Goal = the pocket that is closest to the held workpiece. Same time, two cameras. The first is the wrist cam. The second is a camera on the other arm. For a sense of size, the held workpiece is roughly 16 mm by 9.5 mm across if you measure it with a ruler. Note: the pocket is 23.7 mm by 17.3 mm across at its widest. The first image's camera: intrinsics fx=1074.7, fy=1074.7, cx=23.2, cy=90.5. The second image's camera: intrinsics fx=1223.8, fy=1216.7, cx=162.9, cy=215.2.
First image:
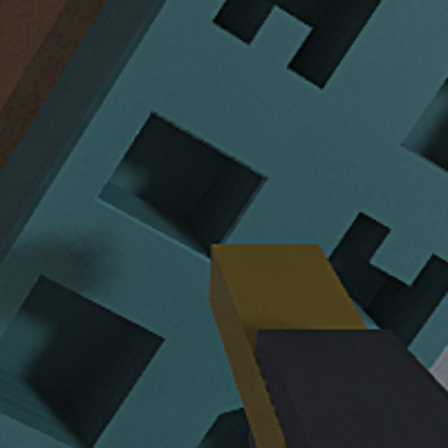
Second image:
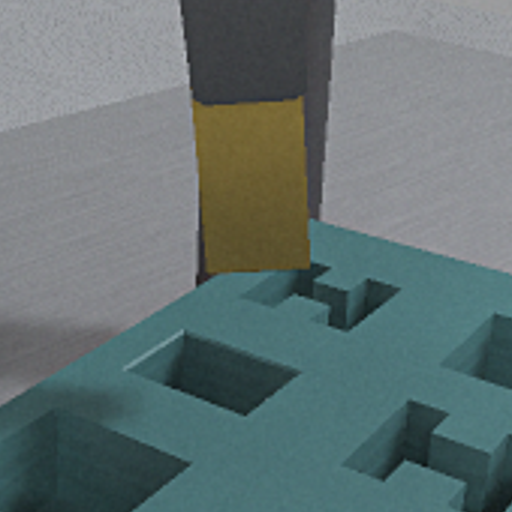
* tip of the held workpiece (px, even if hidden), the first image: (262, 270)
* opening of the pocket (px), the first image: (181, 188)
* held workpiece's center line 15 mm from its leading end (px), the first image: (285, 321)
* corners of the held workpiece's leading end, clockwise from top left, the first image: (214, 245), (313, 245), (309, 295), (211, 295)
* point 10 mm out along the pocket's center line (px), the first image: (197, 209)
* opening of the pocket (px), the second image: (212, 370)
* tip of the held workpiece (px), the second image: (258, 259)
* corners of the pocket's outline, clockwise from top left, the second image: (125, 368), (183, 331), (298, 371), (244, 414)
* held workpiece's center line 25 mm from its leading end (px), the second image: (248, 111)
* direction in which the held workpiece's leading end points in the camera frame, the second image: [0.09, 0.90, 0.42]
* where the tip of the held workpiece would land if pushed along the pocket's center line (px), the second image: (250, 387)
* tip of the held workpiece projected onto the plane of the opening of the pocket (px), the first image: (217, 214)

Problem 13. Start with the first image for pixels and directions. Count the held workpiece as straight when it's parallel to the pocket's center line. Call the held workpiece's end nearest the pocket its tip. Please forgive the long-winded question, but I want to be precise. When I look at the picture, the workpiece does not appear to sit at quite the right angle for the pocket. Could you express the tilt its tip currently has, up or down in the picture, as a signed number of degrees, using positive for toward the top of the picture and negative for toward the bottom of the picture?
+3°

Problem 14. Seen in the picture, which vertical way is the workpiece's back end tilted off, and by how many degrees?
Down, 3°

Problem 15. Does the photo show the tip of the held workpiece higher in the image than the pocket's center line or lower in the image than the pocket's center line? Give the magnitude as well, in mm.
lower, 5.1 mm

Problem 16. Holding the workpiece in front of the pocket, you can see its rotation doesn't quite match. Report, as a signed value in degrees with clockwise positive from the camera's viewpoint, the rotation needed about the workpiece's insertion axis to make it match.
+31 degrees

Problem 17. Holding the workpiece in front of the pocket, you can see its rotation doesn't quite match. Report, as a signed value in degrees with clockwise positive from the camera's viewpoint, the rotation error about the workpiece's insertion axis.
-31 degrees

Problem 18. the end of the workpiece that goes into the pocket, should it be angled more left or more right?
left

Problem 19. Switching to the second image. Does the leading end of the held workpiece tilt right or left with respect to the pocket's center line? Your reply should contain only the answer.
right

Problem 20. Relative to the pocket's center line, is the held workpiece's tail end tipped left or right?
left
